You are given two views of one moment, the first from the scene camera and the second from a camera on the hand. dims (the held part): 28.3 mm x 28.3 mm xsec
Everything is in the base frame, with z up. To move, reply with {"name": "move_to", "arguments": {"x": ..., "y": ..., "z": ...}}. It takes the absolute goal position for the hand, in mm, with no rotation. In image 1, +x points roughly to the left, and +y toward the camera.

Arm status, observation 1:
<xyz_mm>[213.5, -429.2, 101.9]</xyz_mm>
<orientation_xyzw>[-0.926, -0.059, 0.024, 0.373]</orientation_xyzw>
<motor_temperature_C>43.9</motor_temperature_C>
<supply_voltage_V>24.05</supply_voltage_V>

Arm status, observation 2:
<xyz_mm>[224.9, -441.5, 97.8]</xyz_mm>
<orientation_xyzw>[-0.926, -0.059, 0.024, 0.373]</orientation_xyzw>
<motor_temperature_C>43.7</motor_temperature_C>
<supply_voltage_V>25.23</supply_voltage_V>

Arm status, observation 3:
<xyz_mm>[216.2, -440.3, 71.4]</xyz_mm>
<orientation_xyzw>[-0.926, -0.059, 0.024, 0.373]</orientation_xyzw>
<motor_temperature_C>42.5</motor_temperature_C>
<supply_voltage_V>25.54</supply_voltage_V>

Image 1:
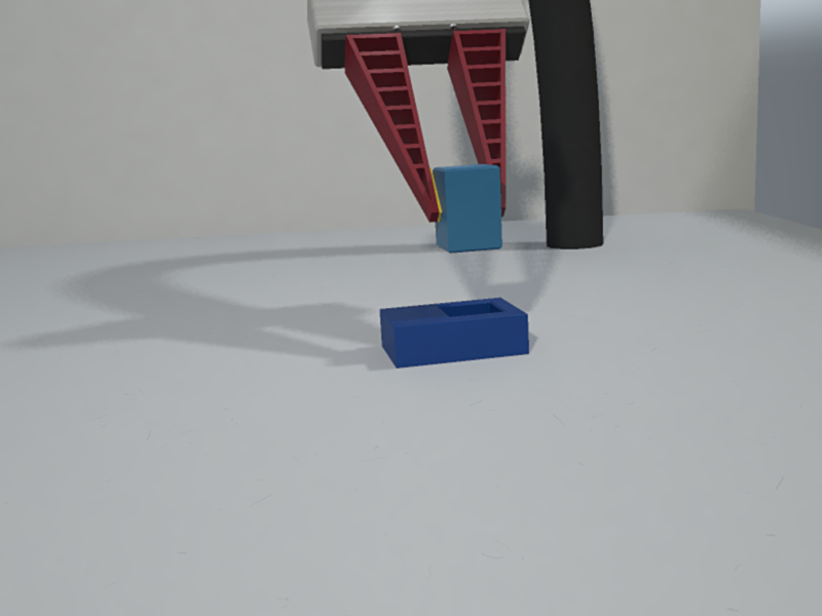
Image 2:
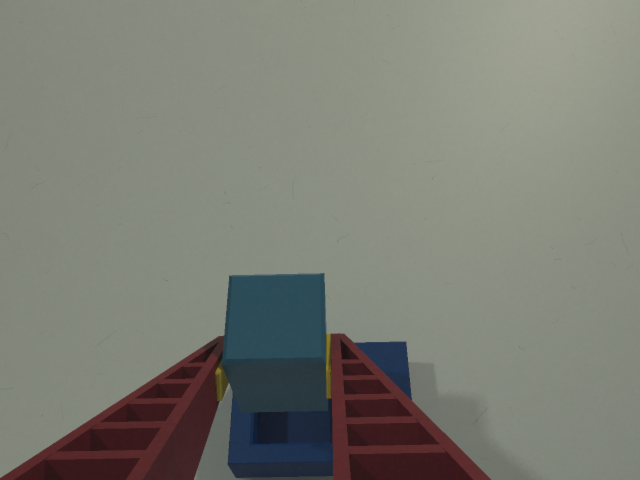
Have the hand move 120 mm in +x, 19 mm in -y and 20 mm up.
{"name": "move_to", "arguments": {"x": 336.2, "y": -459.3, "z": 91.4}}
